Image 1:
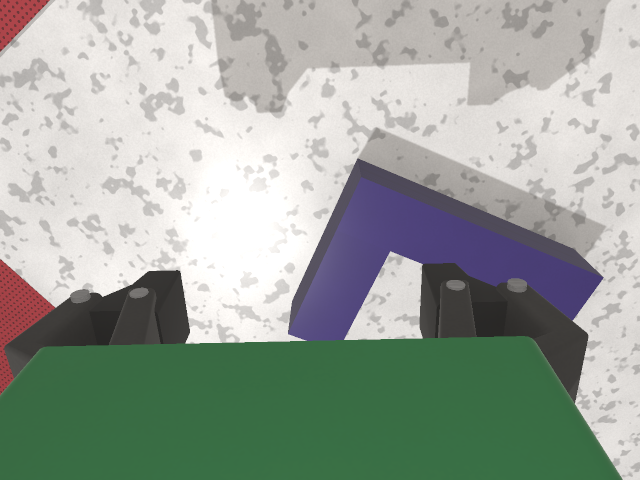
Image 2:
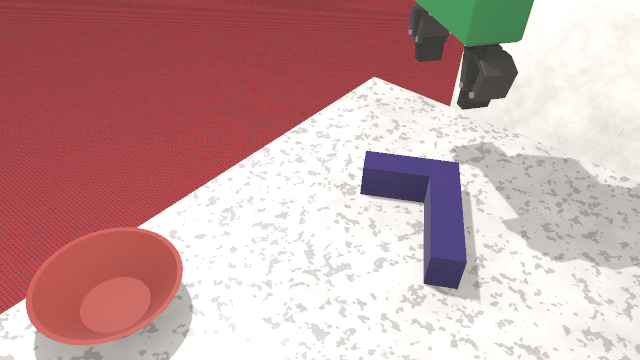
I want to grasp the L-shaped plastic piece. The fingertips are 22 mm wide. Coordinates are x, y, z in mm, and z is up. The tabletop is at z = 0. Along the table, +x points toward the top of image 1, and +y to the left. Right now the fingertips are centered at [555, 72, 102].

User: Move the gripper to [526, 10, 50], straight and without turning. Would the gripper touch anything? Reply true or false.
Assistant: false
